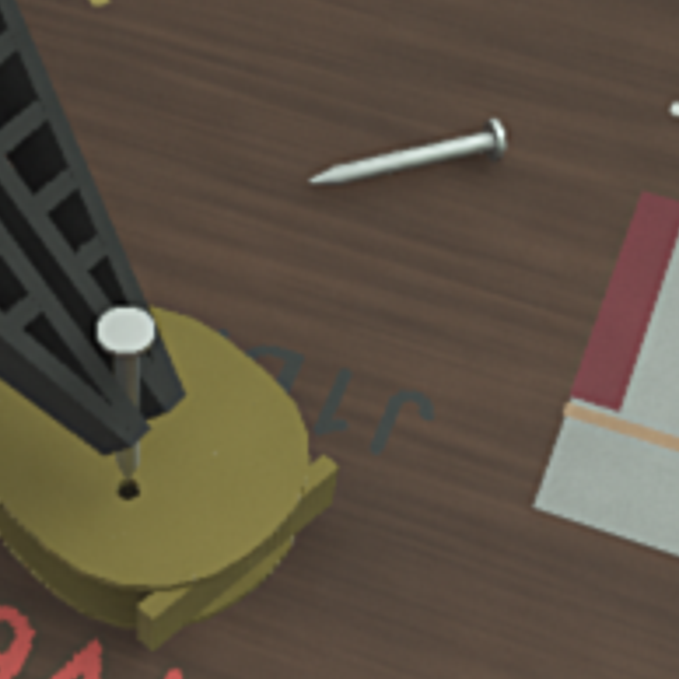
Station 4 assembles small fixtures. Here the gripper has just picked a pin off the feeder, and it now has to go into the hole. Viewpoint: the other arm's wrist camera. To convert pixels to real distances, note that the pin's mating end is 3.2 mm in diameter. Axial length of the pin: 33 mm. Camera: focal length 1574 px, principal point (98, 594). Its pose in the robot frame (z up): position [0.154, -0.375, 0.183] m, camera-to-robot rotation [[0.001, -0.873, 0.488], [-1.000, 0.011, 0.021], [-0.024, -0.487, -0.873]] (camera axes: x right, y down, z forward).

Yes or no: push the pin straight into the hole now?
Yes. It's lined up and straight, so guide it straight in.

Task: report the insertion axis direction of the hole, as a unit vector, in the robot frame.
[0.00, 0.00, -1.00]

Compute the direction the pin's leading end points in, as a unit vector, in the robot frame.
[0.00, 0.00, -1.00]

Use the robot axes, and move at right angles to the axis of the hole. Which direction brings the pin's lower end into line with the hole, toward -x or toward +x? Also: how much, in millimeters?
0.0 mm
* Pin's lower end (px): (128, 480)
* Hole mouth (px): (128, 489)
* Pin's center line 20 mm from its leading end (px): (126, 395)
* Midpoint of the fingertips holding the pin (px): (144, 426)
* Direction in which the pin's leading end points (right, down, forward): [0.02, 0.49, 0.87]
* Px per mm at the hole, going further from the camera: 5.9
